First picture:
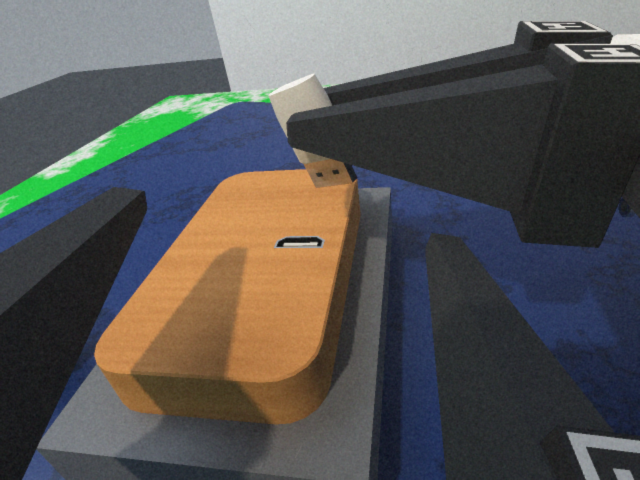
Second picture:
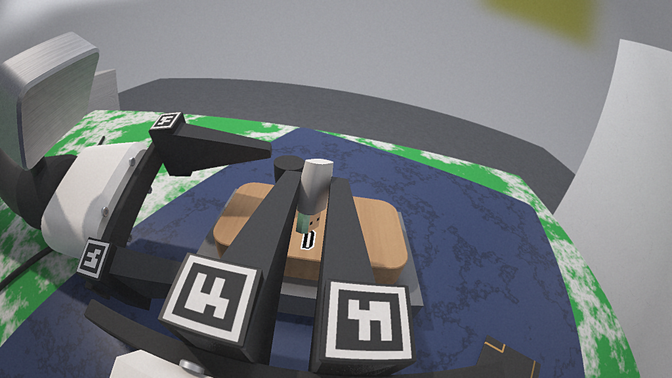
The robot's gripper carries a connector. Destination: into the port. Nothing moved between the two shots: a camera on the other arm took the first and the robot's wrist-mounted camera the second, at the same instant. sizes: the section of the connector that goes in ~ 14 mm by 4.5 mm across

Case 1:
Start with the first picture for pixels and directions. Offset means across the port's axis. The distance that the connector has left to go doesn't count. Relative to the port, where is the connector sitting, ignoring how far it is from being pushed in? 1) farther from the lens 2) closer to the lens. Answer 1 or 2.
2
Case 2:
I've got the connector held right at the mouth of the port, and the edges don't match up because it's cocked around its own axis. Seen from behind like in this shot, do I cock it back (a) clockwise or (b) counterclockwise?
b
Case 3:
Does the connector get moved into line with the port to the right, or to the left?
left
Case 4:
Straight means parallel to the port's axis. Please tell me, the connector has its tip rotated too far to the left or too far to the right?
Too far to the right.
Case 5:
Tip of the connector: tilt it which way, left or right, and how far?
17° to the left
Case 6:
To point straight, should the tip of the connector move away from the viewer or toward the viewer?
away
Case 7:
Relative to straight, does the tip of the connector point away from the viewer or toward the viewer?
toward
